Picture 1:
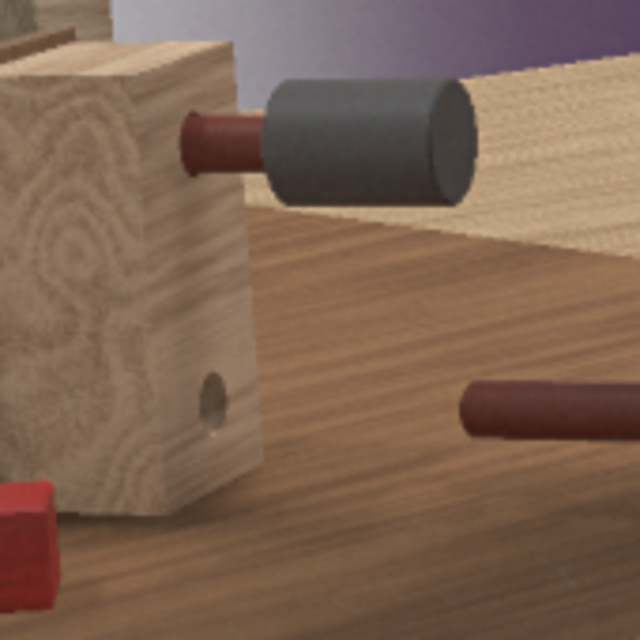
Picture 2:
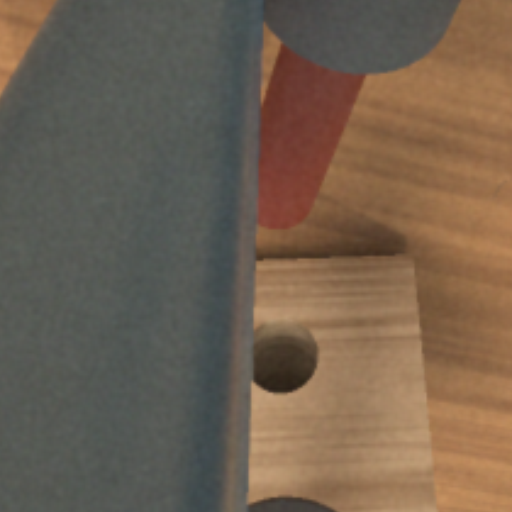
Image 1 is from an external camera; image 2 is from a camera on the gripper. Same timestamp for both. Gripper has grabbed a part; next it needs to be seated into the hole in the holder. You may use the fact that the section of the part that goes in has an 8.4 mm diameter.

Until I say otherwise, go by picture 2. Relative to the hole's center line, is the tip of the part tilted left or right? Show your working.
Tip at (275, 193)
30 mm back along its center line: (328, 44)
If it were straight, that would be at (269, 30)
The difference has a component of 58.8 px right
At about 10.95 px/mm, that's 58.8 / 10.95 = 5.4 mm
Its back end leans asin(5.4 / 30) = 10° that way, so its tip points left
Answer: Left

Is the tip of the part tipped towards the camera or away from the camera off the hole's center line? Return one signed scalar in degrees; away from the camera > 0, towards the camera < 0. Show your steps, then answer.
Tip at (275, 193)
30 mm back along its center line: (328, 44)
If it were straight, that would be at (269, 30)
The difference has a component of 13.5 px towards the camera
At about 9.28 px/mm, that's 13.5 / 9.28 = 1.5 mm
Its back end leans asin(1.5 / 30) = 3° that way, so its tip points away from the camera
Answer: 3

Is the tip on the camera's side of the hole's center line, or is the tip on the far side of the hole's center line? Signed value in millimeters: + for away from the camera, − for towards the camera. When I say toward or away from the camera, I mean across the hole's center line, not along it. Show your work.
Picture 2: tip at (275, 193), hole at (281, 355)
Picture 1: tip at (473, 409), hole at (213, 403)
Let g be the gap along the axis, d the offset away from picture 2's camera, and s the offset to the right in picture 2
s ≈ -0.1 mm
In picture 2 it looks 15.7 mm out along the axis: 0.38 g + 0.92 d = 15.7
In picture 1 it looks 37.1 mm out along the axis: 0.9 g + 0.1 d - 0.42 s = 37.1
Solving: g = 41.2 mm, d = 0.1 mm
Answer: 0.1
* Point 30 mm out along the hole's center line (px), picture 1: (401, 408)
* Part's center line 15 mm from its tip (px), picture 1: (563, 411)
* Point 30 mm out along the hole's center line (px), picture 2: (277, 242)
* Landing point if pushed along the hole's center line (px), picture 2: (280, 355)
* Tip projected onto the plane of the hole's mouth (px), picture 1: (213, 403)
